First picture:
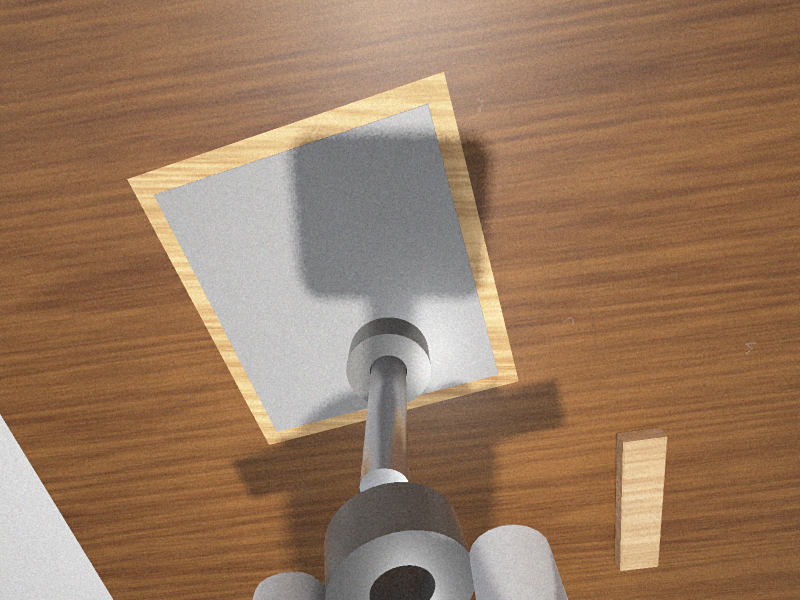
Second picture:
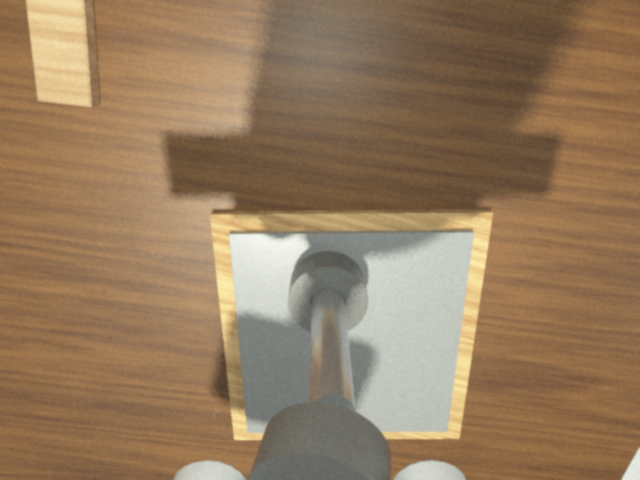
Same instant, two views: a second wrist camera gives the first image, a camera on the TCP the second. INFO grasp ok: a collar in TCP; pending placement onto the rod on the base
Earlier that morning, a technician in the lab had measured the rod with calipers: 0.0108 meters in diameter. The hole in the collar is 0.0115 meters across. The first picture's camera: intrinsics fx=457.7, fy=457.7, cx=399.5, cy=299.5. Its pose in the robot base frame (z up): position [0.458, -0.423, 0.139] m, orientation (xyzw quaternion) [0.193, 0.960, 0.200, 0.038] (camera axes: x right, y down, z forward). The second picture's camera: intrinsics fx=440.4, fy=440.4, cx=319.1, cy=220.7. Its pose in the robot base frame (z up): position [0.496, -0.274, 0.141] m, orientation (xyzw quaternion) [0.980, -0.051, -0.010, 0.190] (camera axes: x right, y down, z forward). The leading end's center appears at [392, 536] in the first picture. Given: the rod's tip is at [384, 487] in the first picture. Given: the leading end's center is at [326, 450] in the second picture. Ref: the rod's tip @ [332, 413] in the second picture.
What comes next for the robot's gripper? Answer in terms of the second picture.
Swing the collar's back end 10.1 degrees right, pivoting on its leading end. Move the collar 1.4 mm right and 1.6 mm to the far side. Then slide it straight on.
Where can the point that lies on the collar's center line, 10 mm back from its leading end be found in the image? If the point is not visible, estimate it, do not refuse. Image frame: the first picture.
[401, 581]
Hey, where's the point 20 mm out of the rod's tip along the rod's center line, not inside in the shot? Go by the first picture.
[381, 575]
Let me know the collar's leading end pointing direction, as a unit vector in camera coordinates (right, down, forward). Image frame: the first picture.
[-0.16, -0.32, 0.93]
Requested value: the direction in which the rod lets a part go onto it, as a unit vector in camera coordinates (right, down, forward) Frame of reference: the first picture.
[0.00, -0.40, 0.92]
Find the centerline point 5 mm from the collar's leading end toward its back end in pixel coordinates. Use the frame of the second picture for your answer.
[322, 472]
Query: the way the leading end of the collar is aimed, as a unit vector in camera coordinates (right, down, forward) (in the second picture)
[0.18, -0.39, 0.90]
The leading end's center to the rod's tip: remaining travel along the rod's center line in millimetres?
11.2 mm
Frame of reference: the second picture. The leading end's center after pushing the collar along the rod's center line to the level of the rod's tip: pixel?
[325, 408]
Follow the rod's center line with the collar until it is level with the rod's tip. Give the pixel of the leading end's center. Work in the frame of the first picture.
[393, 491]
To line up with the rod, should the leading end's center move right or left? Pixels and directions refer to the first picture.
Left
